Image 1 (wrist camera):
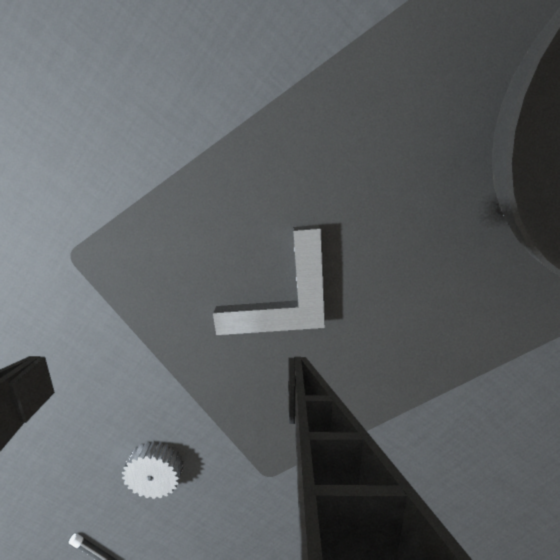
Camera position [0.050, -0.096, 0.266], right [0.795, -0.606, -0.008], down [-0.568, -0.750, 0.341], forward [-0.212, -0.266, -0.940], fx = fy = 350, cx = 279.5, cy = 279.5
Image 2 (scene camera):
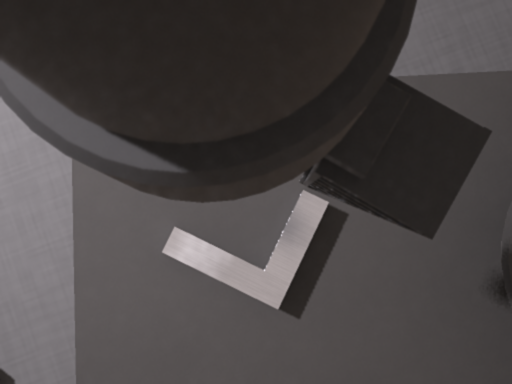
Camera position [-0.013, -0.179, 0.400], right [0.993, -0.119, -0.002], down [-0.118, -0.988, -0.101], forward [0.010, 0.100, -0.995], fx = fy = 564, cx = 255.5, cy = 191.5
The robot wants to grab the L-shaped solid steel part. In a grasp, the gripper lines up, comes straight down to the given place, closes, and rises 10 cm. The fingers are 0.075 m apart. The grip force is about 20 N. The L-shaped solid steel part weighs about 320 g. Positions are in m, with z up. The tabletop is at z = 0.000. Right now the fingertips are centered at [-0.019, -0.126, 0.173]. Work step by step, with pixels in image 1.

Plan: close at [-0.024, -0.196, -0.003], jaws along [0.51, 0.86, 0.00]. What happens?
Open fingertips: [279, 268] and [289, 348]
Their height above the table: -0.003 m
Way in: a finger hits the table at [271, 269].
Answer: A finger hits the table on the way in.
